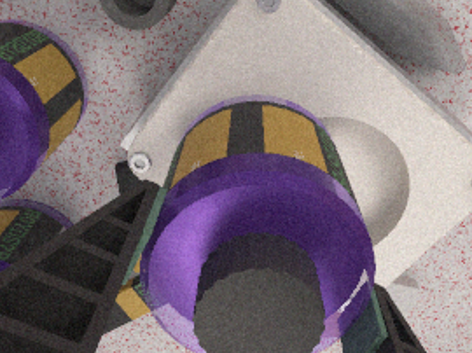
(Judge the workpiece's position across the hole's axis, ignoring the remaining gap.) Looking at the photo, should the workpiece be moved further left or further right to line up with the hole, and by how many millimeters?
Further right, 20.9 mm
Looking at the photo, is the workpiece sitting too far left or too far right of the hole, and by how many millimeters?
Too far left, 20.9 mm
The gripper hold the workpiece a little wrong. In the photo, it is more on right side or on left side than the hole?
Left side
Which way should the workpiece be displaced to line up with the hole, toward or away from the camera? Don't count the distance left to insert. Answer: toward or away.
away
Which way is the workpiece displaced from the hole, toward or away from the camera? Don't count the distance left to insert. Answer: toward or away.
toward
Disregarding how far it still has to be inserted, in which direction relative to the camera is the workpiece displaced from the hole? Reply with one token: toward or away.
toward
